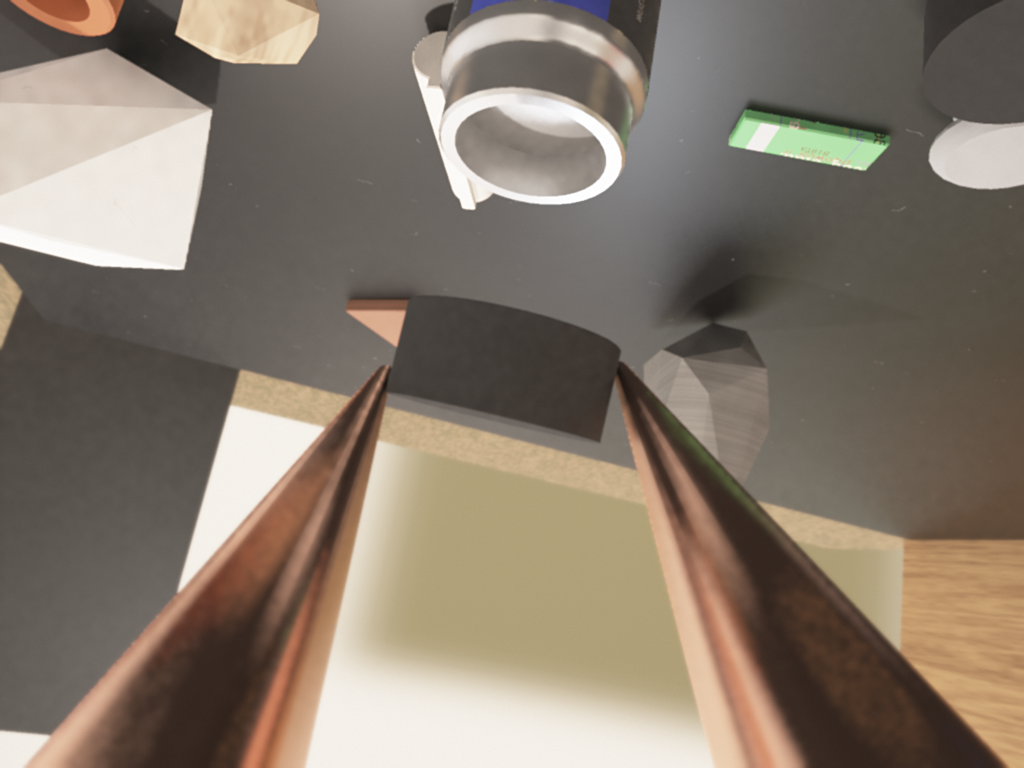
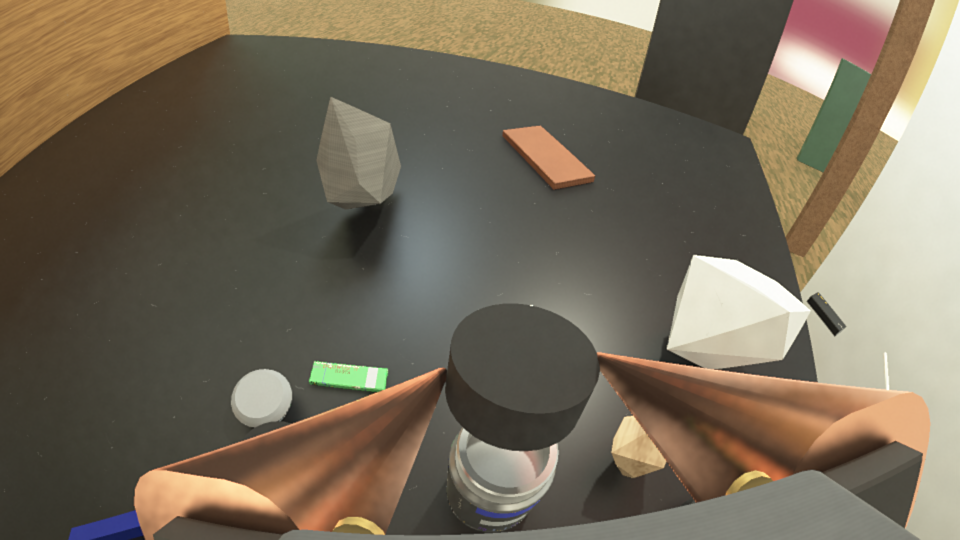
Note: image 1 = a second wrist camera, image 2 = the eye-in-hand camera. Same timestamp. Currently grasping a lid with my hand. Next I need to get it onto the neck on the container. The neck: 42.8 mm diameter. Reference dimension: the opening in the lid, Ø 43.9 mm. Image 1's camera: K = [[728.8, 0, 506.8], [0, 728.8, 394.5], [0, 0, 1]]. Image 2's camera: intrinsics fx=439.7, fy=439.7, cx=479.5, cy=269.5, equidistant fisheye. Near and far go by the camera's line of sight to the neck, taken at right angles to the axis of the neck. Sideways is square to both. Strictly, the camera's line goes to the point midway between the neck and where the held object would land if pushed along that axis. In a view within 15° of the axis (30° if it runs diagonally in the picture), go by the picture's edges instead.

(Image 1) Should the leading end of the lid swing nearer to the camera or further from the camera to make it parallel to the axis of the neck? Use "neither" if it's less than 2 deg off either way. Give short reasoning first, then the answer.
Leading end at (514, 327)
20 mm back along its center line: (493, 416)
If it were straight, that would be at (498, 415)
The difference has a component of 4.1 px further from the camera
At about 1.06 px/mm, that's 4.1 / 1.06 = 3.9 mm
Its back end leans asin(3.9 / 20) = 11° that way, so its leading end points nearer to the camera
=> Further
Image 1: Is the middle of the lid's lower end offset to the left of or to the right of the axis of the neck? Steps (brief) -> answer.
Leading end at (514, 327), neck at (530, 155)
Gap along the axis ≈ 39.8 mm
Pushed straight on, it lands at (543, 169)
Its miss has a component of 15.7 px to the right
Scale that way ≈ 4.34 px/mm
Offset = 15.7 / 4.34 = 3.6 mm
=> Right
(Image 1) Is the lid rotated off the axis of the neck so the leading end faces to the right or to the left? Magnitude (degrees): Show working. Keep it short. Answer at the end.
Leading end at (514, 327)
20 mm back along its center line: (493, 416)
If it were straight, that would be at (498, 415)
The difference has a component of 4.6 px to the left
At about 4.65 px/mm, that's 4.6 / 4.65 = 1.0 mm
Its back end leans asin(1.0 / 20) = 3° that way, so its leading end points to the right
=> Right, 3 deg
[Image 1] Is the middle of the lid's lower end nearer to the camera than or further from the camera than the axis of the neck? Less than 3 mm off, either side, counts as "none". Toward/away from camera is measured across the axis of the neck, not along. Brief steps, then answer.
Image 1: leading end at (514, 327), neck at (530, 155)
Image 2: leading end at (514, 393), neck at (508, 447)
Let g be the gap along the axis, d the offset away from image 1's camera, and s the offset to the right in image 1
s ≈ 3.6 mm
In image 1 it looks 36.0 mm out along the axis: 0.84 g + 0.55 d - 0.01 s = 36.0
In image 2 it looks 18.2 mm out along the axis: 0.38 g + 0.87 d - 0.32 s = 18.2
Solving: g = 39.7 mm, d = 4.9 mm
=> Further
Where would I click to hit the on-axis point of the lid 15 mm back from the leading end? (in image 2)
(523, 363)
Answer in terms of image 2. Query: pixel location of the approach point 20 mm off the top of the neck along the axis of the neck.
(516, 429)
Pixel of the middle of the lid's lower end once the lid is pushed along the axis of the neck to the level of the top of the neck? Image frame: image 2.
(499, 436)
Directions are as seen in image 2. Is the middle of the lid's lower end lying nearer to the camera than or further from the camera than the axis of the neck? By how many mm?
Further, 3.4 mm
